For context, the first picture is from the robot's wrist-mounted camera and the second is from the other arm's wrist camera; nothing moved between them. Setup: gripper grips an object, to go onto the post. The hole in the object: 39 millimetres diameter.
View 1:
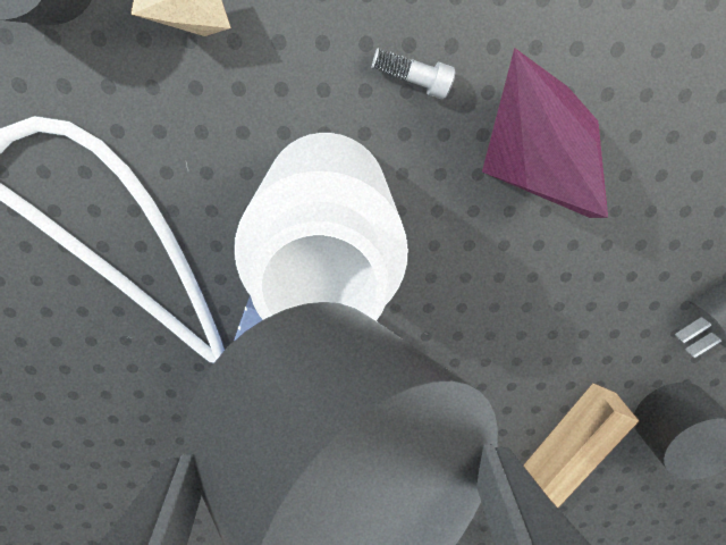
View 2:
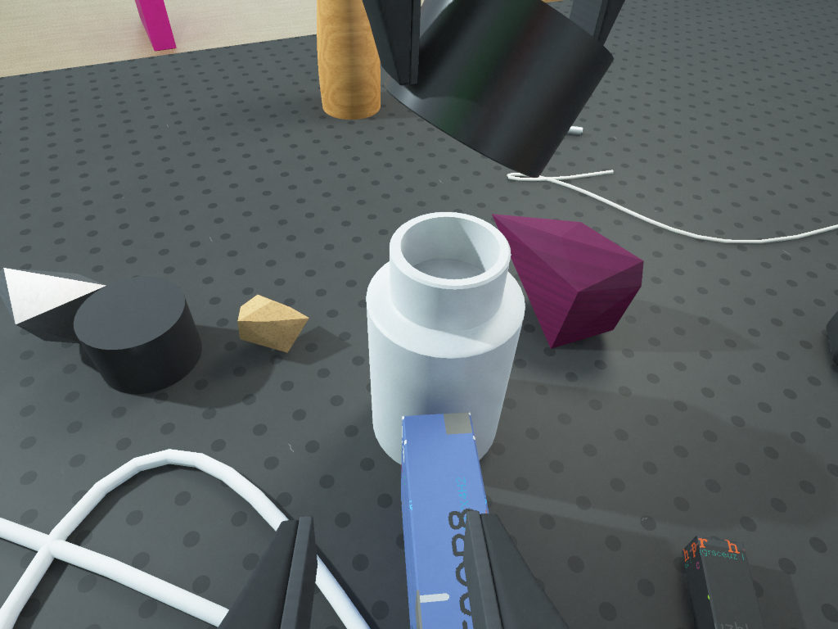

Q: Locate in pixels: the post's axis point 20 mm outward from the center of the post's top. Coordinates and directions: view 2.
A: (455, 189)
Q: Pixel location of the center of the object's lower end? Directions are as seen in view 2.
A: (463, 131)
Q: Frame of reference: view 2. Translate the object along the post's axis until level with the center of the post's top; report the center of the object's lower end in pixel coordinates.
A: (451, 257)
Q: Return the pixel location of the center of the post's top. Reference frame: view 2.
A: (450, 246)
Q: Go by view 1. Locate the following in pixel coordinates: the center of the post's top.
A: (319, 289)
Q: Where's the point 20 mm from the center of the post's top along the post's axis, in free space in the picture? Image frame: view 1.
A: (316, 328)
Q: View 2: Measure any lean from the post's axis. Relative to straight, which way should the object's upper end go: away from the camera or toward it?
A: Its upper end should go toward the camera.
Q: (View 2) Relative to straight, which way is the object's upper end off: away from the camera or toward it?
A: Its upper end is off away from the camera.
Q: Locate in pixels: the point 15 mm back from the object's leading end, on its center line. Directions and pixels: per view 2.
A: (495, 72)
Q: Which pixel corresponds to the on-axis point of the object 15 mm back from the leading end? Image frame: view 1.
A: (341, 454)
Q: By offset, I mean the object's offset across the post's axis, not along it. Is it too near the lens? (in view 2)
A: Yes
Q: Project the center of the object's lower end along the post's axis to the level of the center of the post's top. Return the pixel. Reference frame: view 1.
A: (311, 305)
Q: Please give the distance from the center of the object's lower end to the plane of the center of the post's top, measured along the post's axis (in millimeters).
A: 40.4
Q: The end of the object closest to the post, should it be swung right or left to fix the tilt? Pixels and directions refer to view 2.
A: It should be swung right.
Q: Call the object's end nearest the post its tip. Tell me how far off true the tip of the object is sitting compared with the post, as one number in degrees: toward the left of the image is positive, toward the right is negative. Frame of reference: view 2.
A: 25°
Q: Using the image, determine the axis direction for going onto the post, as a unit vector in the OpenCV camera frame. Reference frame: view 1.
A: [-0.05, -0.43, 0.90]
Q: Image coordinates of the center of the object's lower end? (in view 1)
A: (300, 406)
